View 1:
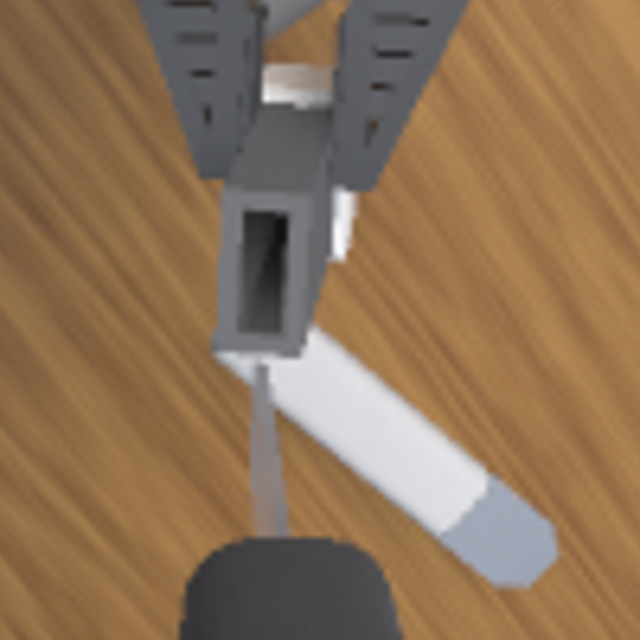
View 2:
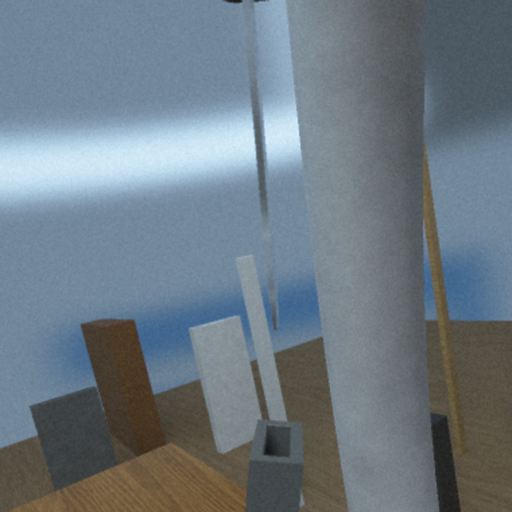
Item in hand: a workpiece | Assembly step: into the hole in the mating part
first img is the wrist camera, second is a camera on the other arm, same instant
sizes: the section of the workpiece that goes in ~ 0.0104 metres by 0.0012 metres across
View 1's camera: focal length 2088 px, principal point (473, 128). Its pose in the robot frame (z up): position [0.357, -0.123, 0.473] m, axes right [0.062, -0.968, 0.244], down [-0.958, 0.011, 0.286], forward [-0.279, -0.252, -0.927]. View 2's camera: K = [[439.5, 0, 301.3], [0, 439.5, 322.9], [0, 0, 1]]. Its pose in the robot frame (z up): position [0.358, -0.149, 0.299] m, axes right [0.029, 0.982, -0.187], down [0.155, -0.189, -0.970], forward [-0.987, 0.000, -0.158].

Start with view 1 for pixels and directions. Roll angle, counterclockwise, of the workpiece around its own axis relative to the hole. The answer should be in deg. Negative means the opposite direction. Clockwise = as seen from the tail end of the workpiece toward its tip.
0
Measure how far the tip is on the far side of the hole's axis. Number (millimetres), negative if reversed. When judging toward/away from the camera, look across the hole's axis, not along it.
+3.7
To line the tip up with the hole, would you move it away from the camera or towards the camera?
Towards
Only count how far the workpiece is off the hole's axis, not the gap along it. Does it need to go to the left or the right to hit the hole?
left
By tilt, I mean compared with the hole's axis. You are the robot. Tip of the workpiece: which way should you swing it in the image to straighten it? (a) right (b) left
a
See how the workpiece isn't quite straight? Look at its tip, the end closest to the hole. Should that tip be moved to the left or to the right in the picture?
Right
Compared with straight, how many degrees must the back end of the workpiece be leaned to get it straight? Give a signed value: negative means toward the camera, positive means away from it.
+8°
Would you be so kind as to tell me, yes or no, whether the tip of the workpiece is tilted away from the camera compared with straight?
Yes
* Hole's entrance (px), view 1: (262, 274)
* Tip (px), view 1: (255, 392)
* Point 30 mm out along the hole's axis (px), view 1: (221, 383)
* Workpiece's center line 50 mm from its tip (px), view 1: (278, 602)
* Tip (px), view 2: (276, 325)
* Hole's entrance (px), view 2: (278, 439)
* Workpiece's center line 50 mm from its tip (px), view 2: (251, 37)
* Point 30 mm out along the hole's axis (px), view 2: (291, 284)
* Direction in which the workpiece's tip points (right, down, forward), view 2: [0.07, 0.97, 0.25]
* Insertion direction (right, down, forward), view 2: [-0.09, 0.98, 0.16]
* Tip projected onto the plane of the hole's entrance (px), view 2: (267, 429)
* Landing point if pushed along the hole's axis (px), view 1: (281, 314)
